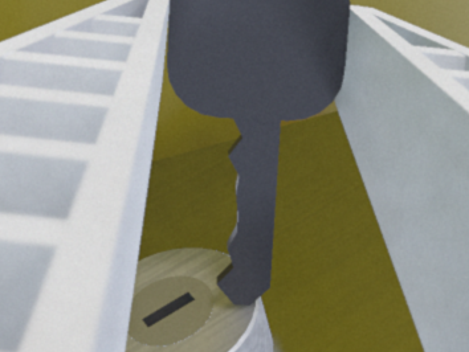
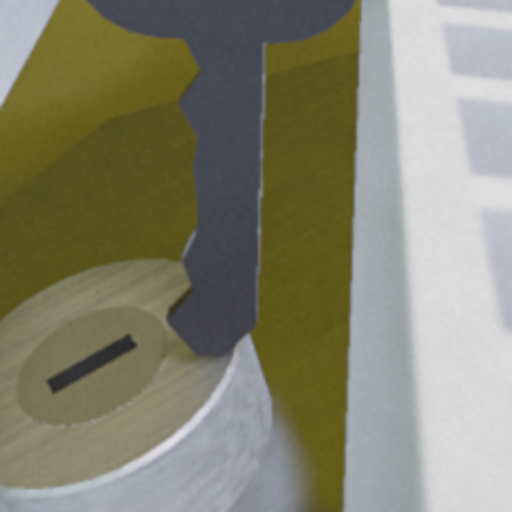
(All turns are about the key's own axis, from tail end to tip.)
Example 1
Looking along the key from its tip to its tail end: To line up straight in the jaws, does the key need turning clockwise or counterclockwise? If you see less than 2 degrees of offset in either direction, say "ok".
ok

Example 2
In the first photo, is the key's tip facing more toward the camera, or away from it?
away
